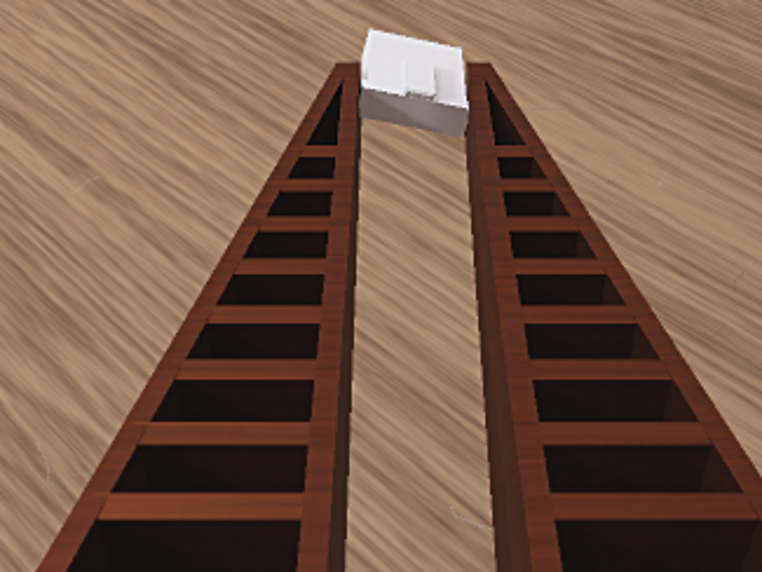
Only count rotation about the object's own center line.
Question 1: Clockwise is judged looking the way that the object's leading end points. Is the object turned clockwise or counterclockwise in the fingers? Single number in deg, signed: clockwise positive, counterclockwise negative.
14

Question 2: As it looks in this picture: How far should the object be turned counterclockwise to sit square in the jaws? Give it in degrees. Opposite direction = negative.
14

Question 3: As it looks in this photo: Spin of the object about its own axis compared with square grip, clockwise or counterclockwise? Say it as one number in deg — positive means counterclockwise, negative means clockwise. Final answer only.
-14
